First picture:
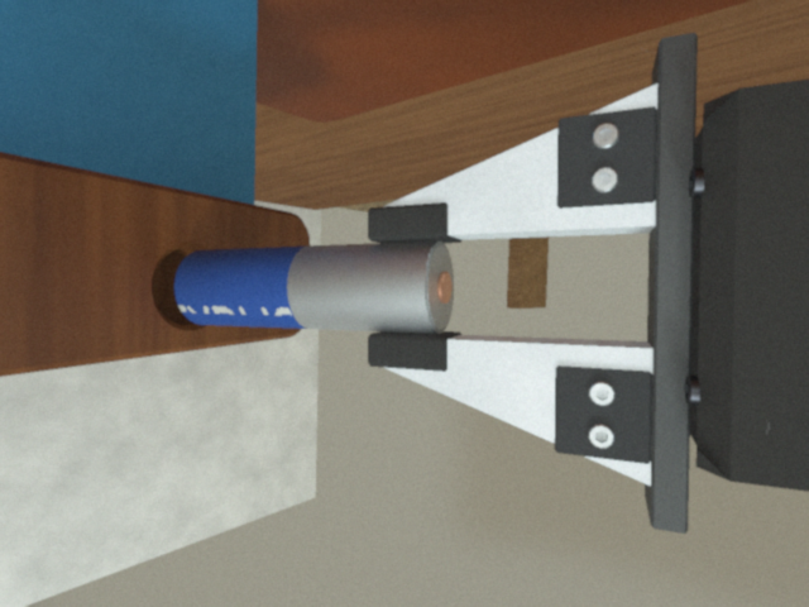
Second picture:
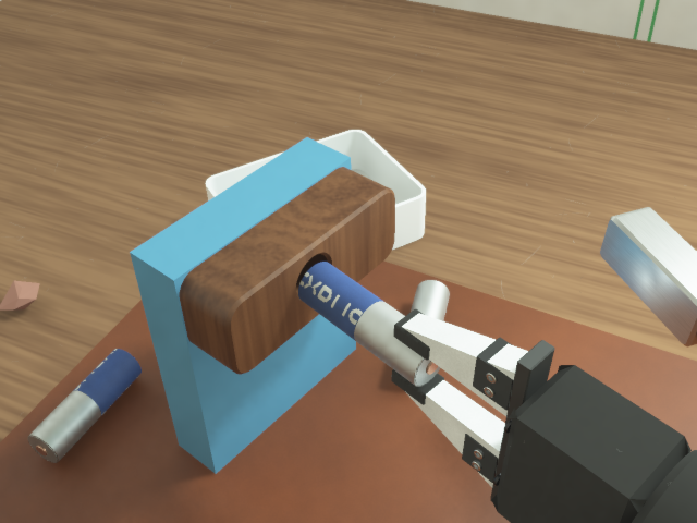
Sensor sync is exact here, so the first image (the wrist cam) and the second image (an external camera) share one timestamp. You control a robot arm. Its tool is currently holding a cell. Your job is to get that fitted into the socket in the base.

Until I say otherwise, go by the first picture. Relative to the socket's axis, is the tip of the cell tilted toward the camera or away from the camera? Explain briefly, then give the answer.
Tip at (204, 287)
50 mm back along its center line: (362, 287)
If it were straight, that would be at (353, 293)
The difference has a component of 9.9 px away from the camera
At about 2.29 px/mm, that's 9.9 / 2.29 = 4.3 mm
Its rear end leans asin(4.3 / 50) = 5° that way, so its tip points toward the camera
Answer: toward
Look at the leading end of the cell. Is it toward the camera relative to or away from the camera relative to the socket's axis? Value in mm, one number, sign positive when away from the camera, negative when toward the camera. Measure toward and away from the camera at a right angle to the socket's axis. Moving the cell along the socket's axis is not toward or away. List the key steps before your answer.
The first picture: tip at (204, 287), socket at (192, 286)
The second picture: tip at (314, 281), socket at (314, 277)
Let g be the gap along the axis, d the offset away from the first picture's camera, and s the offset downward in the first picture
s ≈ 0.1 mm
In the first picture it looks 3.0 mm out along the axis: 0.63 g + 0.78 d = 3.0
In the second picture it looks 1.2 mm out along the axis: 0.85 g - 0.33 d - 0.4 s = 1.2
Solving: g = 2.2 mm, d = 2.0 mm
Answer: 2.0
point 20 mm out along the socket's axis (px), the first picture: (245, 289)
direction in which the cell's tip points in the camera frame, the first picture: [-0.93, -0.01, 0.38]
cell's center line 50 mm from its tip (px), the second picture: (395, 339)
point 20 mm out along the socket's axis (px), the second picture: (347, 296)
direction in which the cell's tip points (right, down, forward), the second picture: [-0.70, -0.48, 0.53]
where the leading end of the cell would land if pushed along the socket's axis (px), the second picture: (311, 279)
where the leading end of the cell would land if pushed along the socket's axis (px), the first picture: (198, 287)
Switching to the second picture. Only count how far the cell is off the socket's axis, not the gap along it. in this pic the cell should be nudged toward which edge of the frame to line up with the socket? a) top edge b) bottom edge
a
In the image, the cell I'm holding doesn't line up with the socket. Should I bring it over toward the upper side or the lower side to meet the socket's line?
upper
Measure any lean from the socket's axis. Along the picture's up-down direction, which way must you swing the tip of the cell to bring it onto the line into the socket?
Downward
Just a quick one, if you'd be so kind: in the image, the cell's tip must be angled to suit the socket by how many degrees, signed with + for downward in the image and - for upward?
+5°
